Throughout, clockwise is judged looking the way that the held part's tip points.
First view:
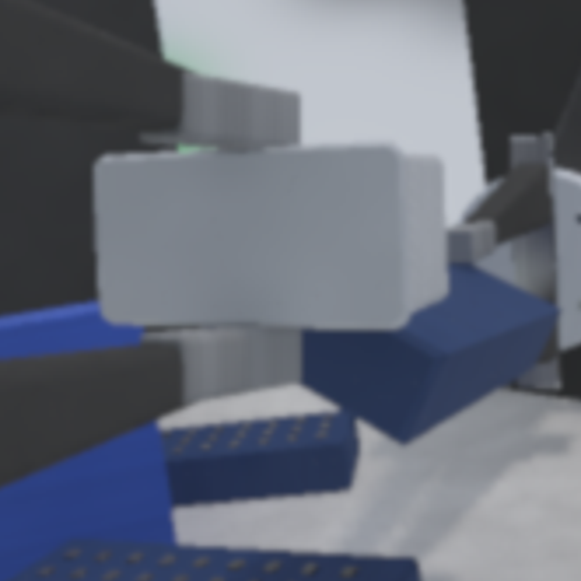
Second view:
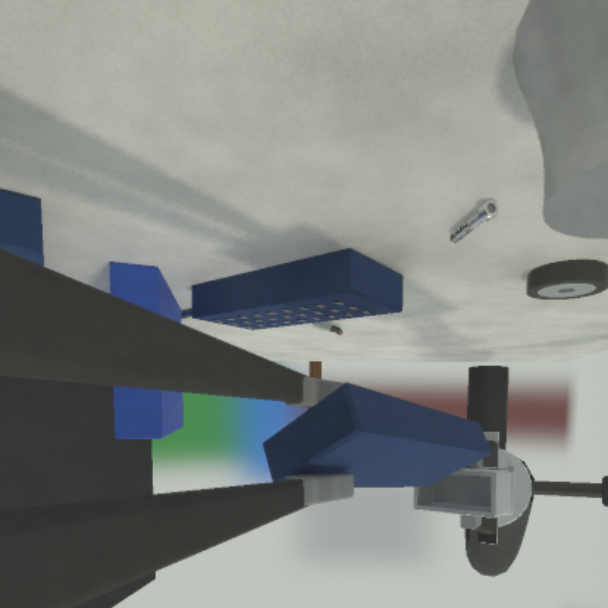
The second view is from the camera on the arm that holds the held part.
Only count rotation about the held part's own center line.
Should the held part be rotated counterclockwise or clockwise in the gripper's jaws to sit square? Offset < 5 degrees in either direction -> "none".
Clockwise
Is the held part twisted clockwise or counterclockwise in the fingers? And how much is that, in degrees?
Counterclockwise, 27 degrees
